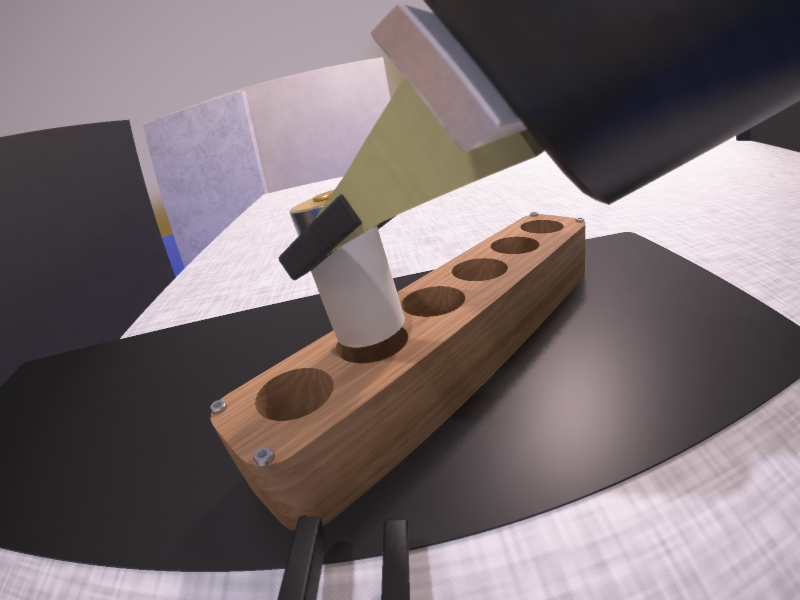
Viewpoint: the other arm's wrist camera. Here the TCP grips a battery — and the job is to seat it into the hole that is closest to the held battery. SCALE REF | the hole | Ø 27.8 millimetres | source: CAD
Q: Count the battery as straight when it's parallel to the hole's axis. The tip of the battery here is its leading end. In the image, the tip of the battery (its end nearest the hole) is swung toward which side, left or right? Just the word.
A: right
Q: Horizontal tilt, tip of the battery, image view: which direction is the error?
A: Right
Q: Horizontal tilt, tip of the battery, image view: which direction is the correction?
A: Left
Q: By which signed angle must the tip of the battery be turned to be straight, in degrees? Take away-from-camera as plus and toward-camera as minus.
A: +2°
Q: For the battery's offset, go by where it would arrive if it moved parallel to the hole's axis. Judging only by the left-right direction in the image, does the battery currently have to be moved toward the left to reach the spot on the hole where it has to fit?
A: Yes
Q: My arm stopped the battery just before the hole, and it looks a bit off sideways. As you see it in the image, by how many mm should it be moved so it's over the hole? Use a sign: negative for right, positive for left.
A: +0.7 mm
